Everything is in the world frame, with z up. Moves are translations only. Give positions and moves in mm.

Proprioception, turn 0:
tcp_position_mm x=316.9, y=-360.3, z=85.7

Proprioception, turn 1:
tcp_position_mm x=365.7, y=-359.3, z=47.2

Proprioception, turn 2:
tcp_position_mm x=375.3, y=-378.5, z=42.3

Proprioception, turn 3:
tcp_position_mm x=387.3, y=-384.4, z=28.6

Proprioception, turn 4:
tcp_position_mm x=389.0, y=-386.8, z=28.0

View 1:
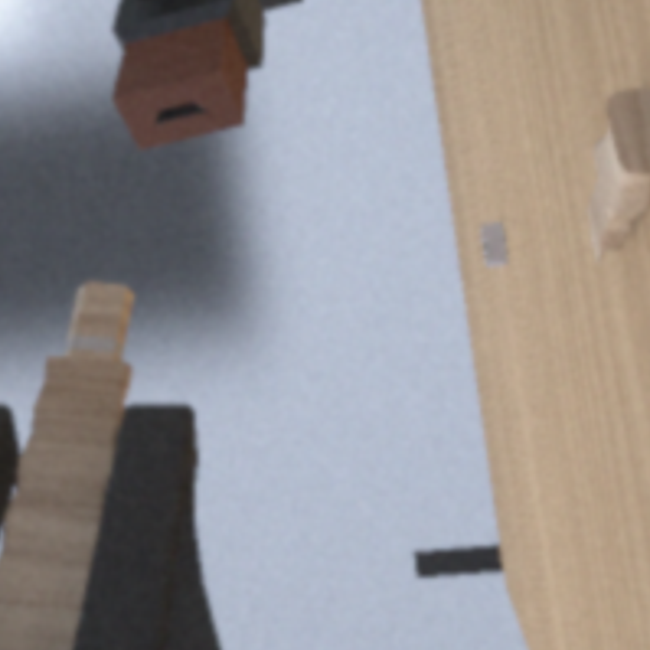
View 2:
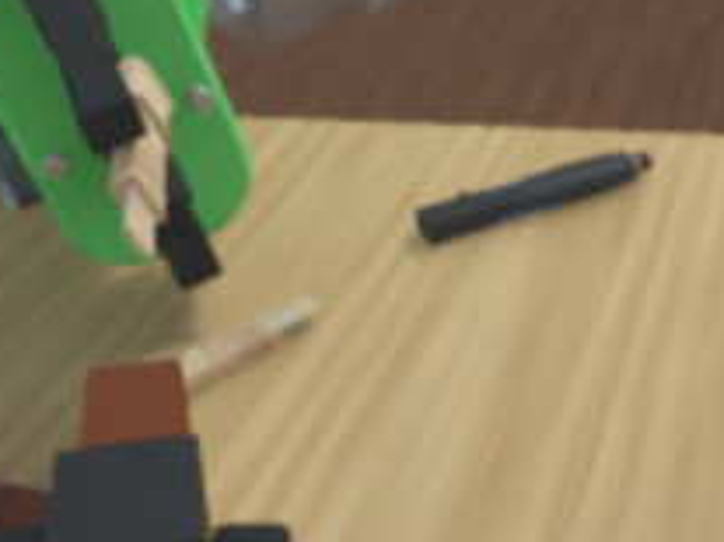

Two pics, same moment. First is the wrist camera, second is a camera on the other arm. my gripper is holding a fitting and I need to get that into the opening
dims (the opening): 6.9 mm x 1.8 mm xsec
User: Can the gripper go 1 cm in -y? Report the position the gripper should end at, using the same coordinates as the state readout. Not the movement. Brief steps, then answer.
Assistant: Now at x=389.0, y=-386.8, z=28.0
Move by x=0.0, y=-10.0, z=0.0
x: 389.0 + 0.0 = 389.0
y: -386.8 - 10.0 = -396.8
z: 28.0 + 0.0 = 28.0
So: x=389.0, y=-396.8, z=28.0

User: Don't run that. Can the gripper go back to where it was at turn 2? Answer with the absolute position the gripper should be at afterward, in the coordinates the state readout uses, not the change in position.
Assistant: x=375.3, y=-378.5, z=42.3
